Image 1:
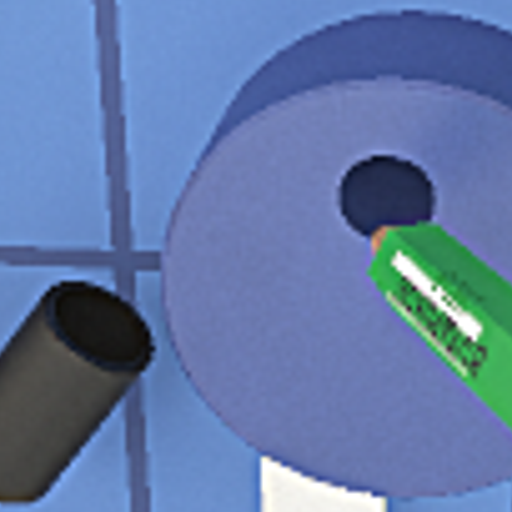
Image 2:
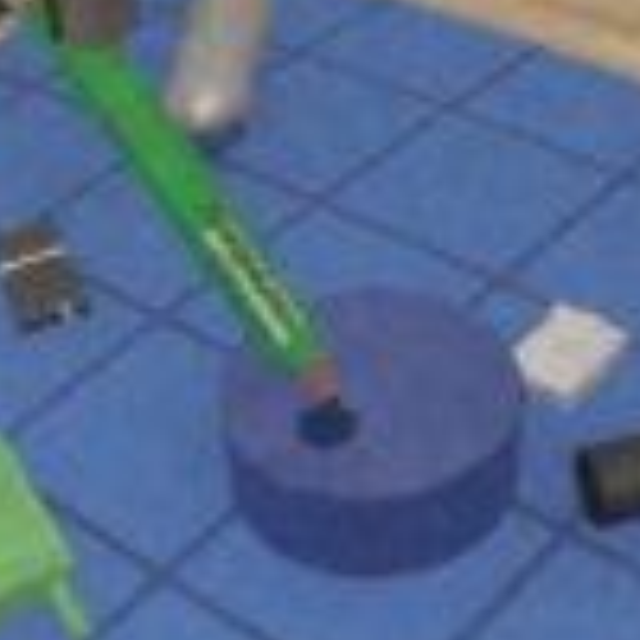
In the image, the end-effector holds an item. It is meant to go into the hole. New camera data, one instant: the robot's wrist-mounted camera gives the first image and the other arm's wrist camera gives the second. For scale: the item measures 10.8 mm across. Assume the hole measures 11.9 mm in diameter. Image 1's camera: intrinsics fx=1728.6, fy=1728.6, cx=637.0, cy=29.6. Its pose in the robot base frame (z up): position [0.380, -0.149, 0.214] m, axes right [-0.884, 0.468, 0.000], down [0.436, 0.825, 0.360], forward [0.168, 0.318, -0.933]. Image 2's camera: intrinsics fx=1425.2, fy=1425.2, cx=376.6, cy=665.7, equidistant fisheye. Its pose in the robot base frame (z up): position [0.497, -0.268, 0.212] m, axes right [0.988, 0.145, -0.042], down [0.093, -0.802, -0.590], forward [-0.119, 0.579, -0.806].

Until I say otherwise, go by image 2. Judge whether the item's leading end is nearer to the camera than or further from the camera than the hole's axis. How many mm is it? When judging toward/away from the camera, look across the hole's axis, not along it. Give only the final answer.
further, 1 mm

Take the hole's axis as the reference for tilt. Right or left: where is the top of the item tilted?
left

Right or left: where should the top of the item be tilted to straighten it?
right

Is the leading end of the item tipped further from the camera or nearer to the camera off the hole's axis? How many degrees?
nearer, 9.7°
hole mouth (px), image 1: (386, 199)
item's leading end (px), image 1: (376, 231)
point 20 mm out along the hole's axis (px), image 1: (362, 280)
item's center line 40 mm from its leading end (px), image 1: (493, 338)
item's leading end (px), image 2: (337, 406)
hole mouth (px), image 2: (327, 425)
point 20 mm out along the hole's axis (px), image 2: (319, 346)
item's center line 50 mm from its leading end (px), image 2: (192, 201)
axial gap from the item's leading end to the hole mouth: 4 mm
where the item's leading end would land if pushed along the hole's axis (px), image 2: (338, 419)
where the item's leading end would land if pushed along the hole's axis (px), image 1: (380, 218)
